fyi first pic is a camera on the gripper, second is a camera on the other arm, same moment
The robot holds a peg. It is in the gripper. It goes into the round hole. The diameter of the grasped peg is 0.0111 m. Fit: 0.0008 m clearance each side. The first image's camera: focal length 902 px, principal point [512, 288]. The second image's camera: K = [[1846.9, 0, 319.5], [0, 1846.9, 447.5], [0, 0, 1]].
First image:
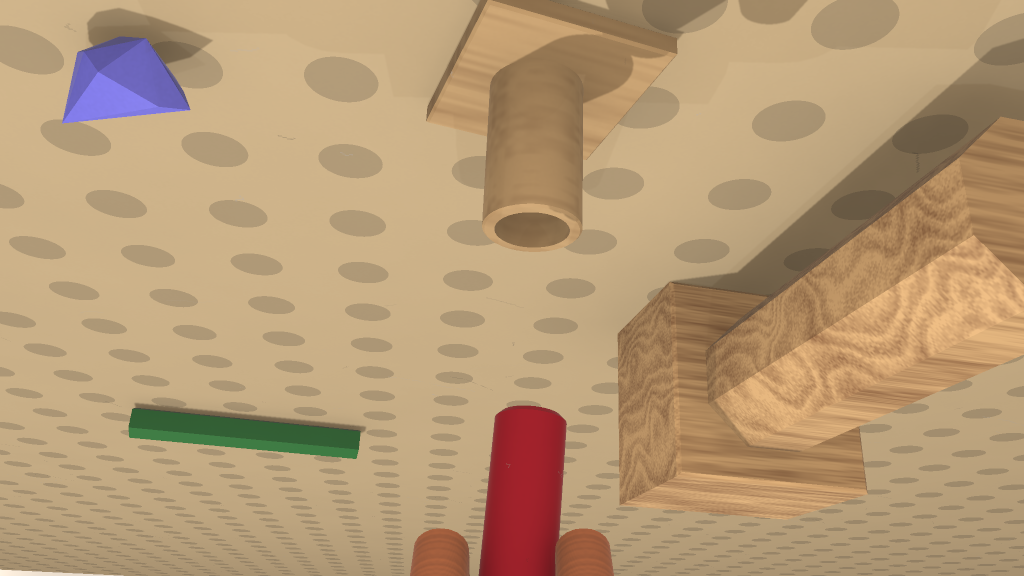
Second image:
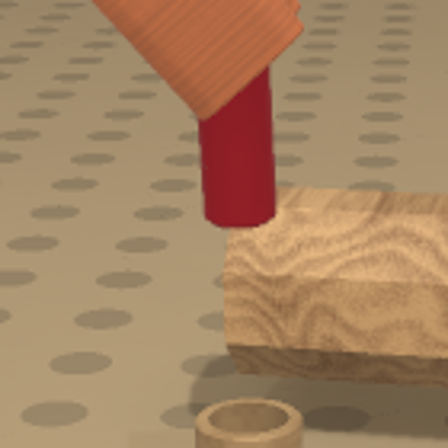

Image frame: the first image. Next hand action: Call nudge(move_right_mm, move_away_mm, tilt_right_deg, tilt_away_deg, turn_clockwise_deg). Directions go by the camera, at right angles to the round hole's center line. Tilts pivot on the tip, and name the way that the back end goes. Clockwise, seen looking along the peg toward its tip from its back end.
nudge(-0.8, 0.4, 3, 2, 0)
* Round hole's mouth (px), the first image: [532, 230]
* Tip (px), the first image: [531, 415]
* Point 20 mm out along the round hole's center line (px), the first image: [528, 341]
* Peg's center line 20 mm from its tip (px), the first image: [519, 548]
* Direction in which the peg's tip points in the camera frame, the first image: [0.09, -0.90, 0.43]
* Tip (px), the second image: [240, 218]
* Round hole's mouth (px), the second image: [248, 417]
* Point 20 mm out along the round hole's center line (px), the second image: [245, 297]
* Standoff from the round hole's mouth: 32 mm
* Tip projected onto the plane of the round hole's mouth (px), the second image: [246, 415]
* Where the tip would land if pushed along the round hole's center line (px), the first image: [536, 229]
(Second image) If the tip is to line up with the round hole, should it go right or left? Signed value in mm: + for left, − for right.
0
